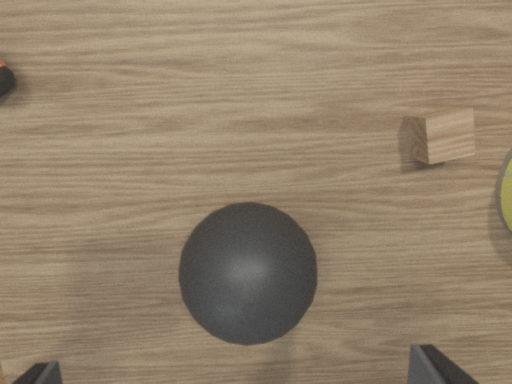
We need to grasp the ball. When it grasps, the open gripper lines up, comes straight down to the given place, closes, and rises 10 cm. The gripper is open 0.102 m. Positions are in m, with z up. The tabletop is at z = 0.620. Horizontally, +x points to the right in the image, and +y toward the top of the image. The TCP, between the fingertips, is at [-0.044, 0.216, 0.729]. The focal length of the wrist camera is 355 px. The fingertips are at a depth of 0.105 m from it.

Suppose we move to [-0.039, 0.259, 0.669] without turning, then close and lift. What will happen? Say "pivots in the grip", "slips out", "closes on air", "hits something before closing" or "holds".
closes on air
